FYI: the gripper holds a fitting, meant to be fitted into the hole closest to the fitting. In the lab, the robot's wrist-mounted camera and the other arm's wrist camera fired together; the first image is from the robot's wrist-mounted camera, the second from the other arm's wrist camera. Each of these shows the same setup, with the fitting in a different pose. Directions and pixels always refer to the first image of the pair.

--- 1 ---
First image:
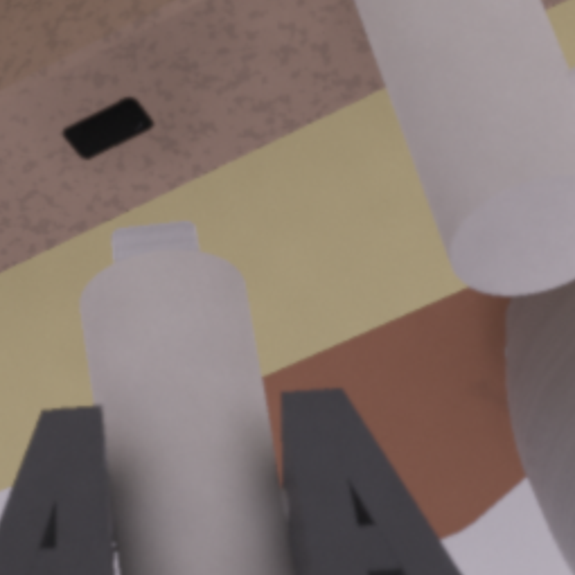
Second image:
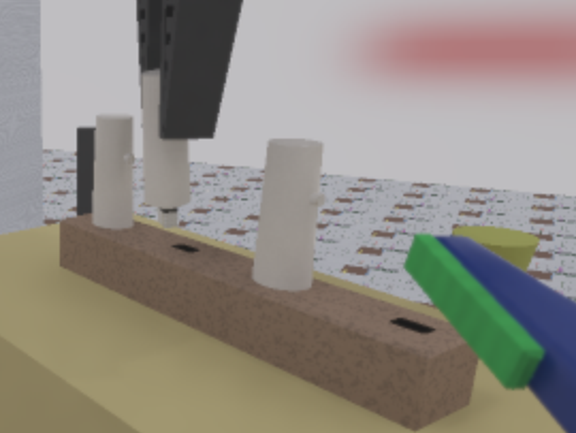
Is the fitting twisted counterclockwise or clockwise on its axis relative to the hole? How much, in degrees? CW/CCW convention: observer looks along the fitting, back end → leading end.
clockwise, 28°
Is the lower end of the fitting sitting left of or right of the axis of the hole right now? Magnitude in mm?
right, 3.1 mm
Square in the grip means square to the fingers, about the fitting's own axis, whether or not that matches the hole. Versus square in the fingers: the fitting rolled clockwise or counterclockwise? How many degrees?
0°
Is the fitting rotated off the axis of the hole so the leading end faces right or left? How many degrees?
left, 2°
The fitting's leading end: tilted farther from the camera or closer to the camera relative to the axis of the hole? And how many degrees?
closer, 5°
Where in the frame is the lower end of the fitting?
(153, 239)

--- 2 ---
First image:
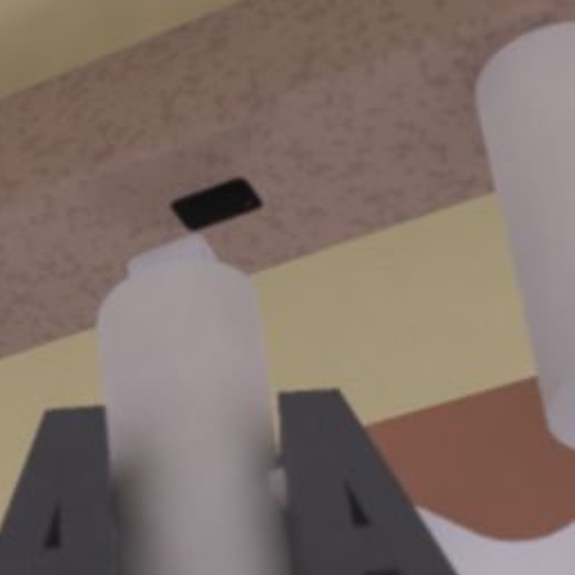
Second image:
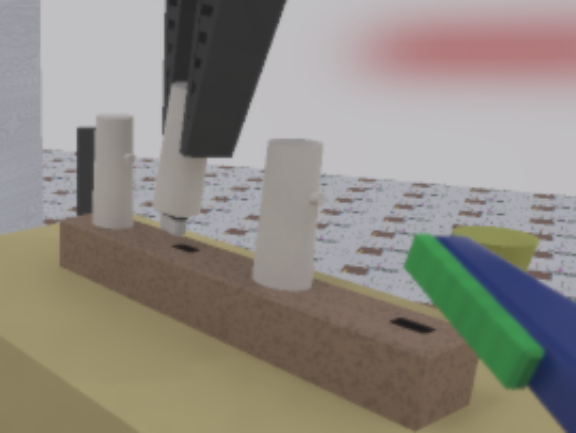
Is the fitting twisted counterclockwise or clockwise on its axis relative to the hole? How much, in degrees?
clockwise, 4°
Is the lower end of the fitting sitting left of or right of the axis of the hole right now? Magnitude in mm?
left, 3.7 mm
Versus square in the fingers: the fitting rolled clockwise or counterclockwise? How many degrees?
counterclockwise, 23°
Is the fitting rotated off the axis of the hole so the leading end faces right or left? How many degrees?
left, 6°
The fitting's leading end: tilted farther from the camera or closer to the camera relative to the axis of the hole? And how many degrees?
farther, 4°
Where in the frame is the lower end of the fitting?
(172, 260)

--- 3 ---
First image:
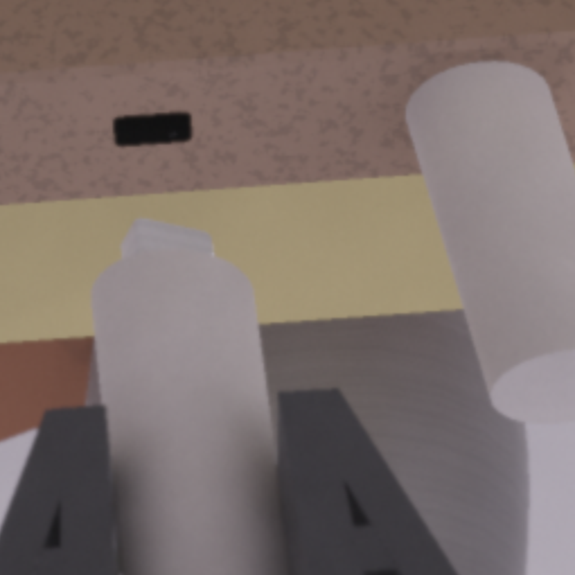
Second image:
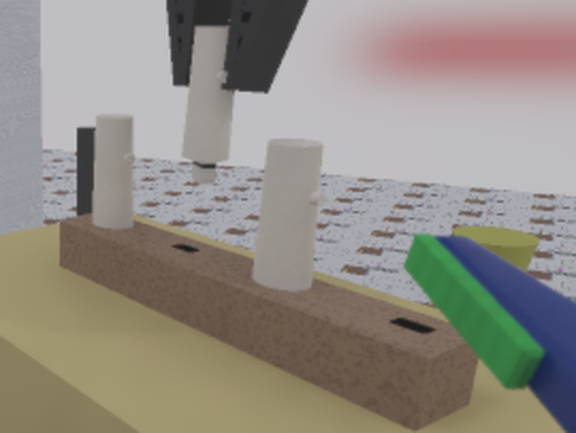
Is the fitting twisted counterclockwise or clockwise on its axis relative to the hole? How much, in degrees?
clockwise, 24°
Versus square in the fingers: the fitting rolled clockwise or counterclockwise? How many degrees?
clockwise, 24°
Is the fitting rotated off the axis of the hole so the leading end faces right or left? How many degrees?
left, 1°
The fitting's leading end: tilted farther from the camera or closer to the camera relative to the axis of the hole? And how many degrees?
farther, 2°
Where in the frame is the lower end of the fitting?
(165, 239)

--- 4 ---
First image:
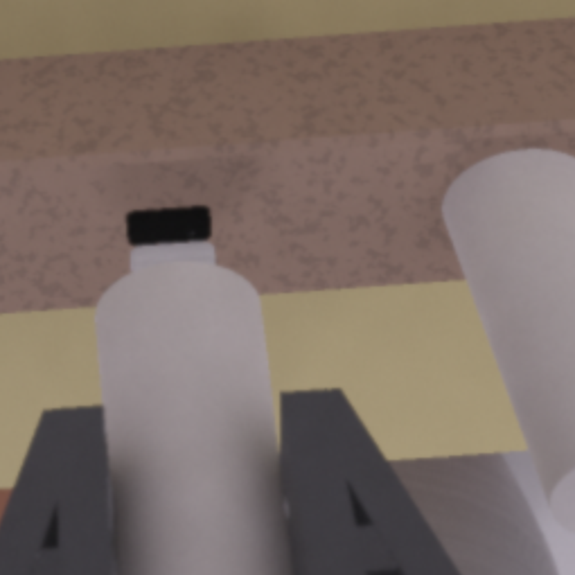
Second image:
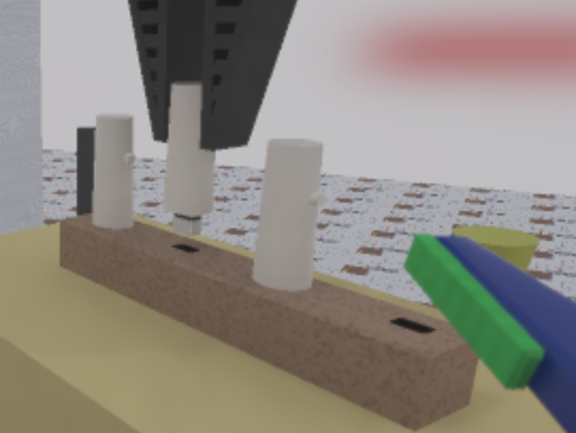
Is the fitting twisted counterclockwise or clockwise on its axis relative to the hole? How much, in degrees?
0°
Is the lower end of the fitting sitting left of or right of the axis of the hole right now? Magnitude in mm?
0.0 mm
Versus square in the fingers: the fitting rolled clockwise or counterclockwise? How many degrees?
0°
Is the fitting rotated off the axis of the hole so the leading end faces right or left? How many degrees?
0°
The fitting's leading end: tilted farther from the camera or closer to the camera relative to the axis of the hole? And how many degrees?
0°
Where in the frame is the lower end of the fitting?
(172, 260)

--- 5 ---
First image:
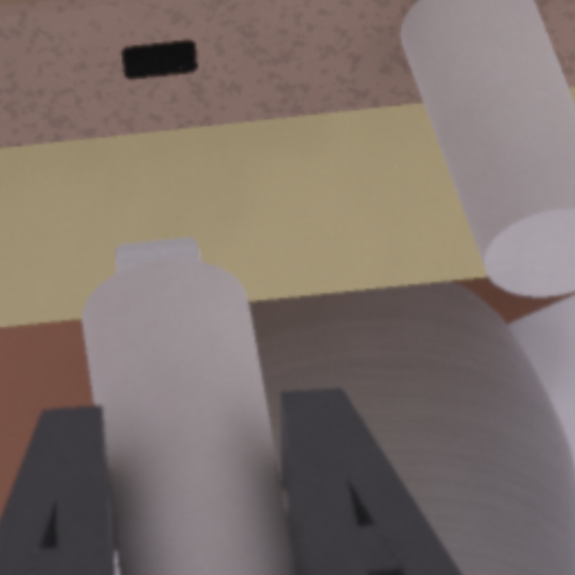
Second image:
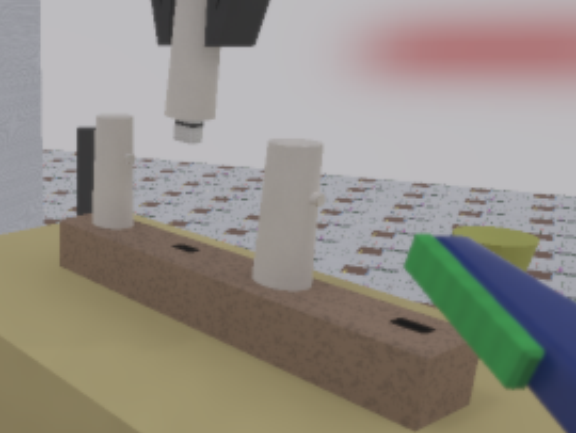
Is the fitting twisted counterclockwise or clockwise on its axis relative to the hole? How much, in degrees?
clockwise, 2°
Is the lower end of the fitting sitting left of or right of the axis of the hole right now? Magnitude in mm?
left, 2.2 mm
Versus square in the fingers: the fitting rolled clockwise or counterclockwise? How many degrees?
0°
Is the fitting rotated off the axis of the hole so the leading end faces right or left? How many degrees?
left, 3°
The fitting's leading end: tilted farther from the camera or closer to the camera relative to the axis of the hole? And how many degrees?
0°
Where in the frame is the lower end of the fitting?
(156, 256)
